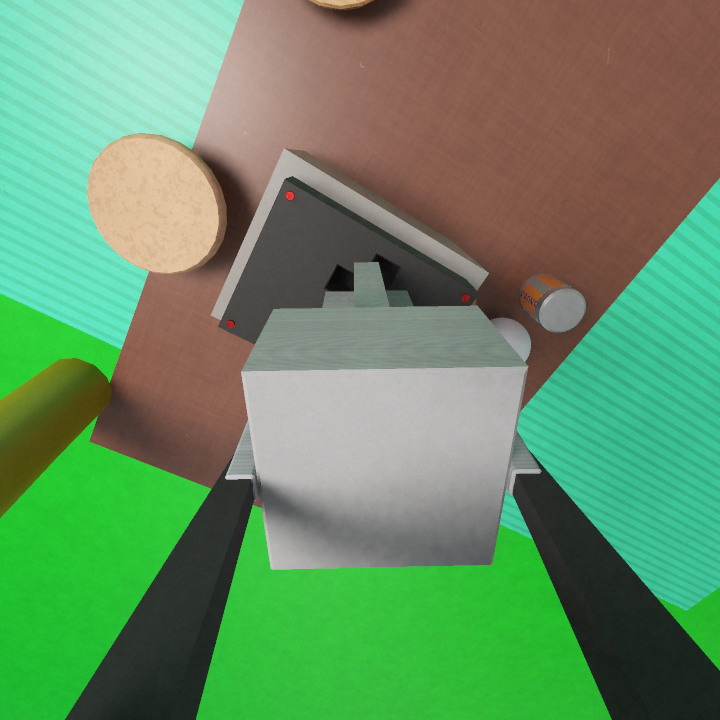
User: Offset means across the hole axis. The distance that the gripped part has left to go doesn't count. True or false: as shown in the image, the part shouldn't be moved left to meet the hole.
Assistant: True

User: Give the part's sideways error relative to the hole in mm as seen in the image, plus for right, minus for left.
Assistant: -0.9 mm

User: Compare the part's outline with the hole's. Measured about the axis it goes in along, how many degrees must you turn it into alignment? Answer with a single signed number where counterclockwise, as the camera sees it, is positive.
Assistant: -30 degrees
